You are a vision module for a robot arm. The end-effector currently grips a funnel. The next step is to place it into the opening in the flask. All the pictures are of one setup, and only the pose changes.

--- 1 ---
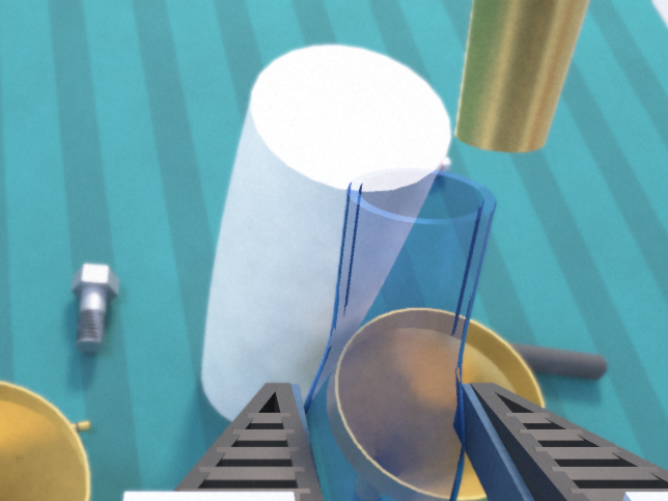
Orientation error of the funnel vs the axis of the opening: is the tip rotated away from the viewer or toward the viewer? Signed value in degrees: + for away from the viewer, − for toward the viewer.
0
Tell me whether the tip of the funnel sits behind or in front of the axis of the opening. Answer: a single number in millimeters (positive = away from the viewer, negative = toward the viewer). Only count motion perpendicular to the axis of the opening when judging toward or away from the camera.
4
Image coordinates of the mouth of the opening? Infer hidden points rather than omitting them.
(420, 193)

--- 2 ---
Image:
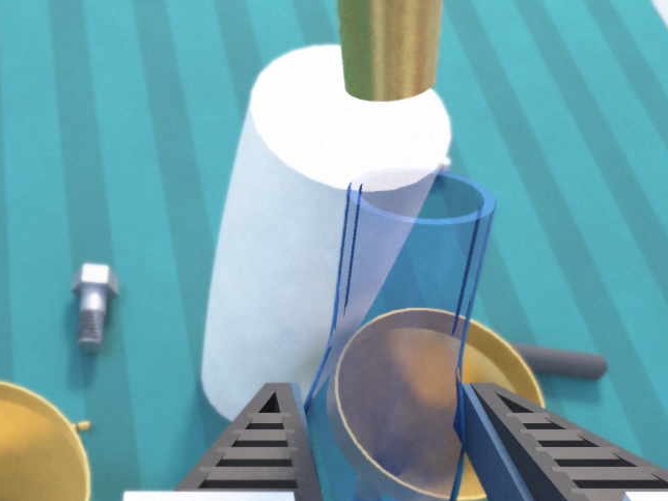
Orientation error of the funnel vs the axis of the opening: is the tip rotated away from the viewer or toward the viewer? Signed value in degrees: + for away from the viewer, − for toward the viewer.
9
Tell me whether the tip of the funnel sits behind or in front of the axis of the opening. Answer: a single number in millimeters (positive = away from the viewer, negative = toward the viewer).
1
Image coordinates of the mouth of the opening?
(420, 193)

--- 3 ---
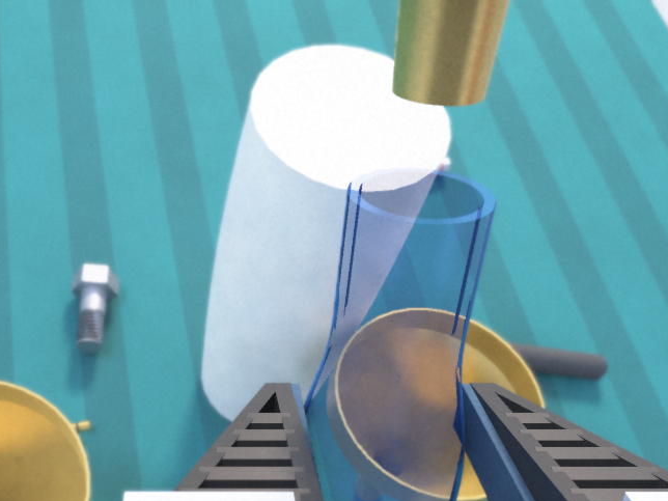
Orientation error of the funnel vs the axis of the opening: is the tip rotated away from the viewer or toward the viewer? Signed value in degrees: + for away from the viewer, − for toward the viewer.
0
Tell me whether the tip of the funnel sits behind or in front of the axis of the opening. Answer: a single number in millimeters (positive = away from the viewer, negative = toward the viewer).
0
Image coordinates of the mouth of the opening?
(420, 193)

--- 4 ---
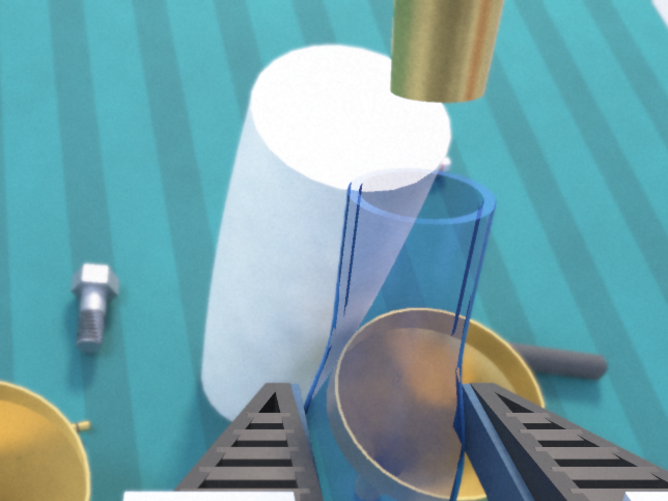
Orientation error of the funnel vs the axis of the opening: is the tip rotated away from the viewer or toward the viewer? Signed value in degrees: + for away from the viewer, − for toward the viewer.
-1
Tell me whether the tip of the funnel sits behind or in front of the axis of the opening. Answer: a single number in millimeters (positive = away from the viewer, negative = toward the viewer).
-1
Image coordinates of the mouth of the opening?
(420, 193)

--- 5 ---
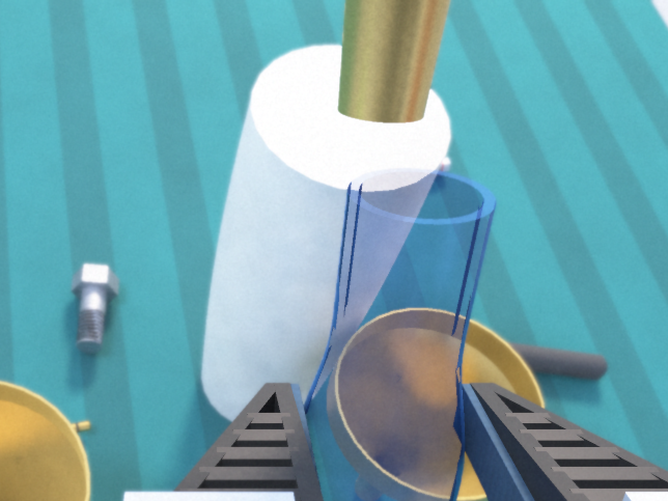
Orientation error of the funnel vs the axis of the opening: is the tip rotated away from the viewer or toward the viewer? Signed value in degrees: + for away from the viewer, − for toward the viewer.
-4
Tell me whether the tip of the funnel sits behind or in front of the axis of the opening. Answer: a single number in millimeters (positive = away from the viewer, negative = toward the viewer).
3
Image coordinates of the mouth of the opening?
(420, 193)

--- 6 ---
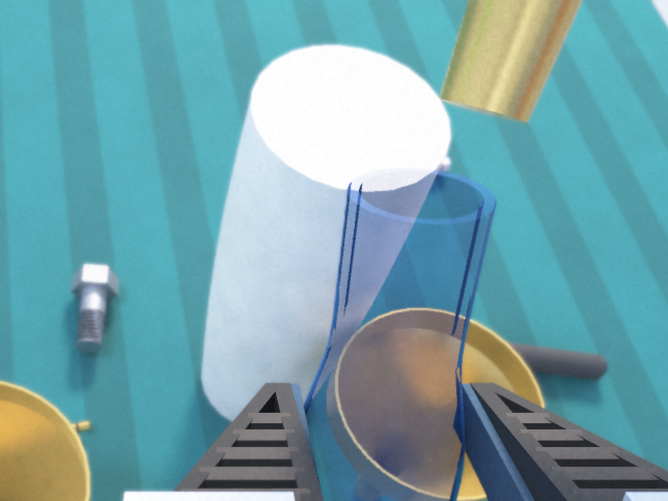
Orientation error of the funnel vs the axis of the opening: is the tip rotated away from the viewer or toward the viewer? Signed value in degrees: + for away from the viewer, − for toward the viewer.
-18
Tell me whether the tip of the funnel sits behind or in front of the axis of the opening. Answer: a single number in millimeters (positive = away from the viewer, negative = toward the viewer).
2
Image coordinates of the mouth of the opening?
(420, 193)

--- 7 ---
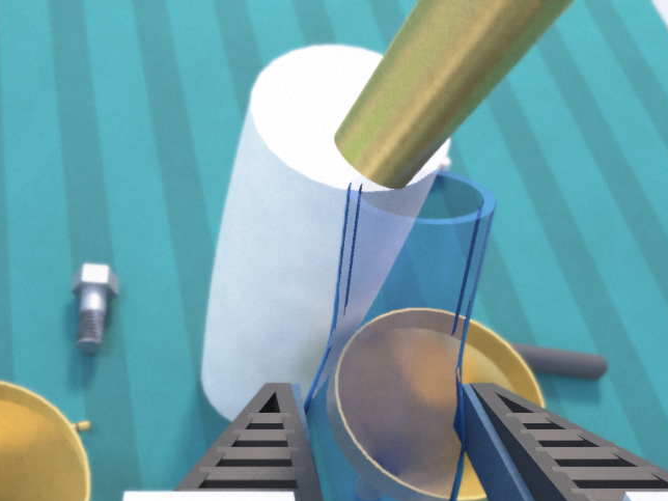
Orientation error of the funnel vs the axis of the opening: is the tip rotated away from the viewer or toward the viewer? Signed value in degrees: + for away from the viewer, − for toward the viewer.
5
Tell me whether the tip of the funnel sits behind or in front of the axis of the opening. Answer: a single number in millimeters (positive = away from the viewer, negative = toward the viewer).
-4
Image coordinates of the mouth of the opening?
(420, 193)

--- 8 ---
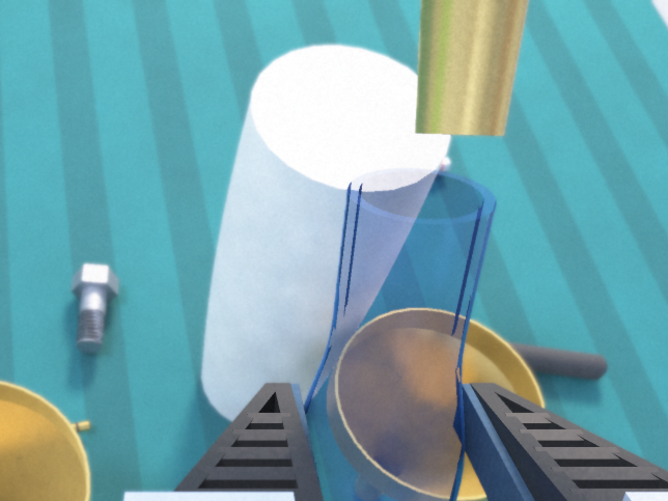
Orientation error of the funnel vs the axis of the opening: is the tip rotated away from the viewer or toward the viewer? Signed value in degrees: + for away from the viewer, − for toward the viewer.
-18
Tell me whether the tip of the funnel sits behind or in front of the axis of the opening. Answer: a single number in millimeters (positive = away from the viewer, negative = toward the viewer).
4
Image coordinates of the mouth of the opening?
(420, 193)
